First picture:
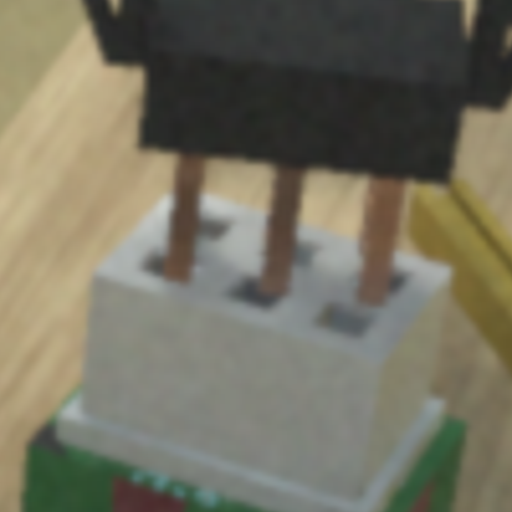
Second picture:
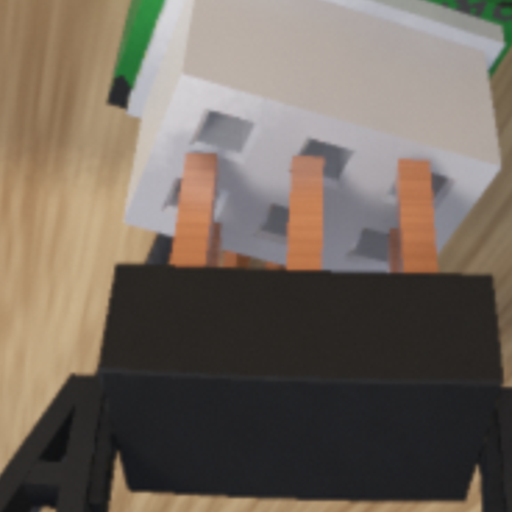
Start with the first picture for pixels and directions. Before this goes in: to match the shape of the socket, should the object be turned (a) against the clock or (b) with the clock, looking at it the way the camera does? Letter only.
b
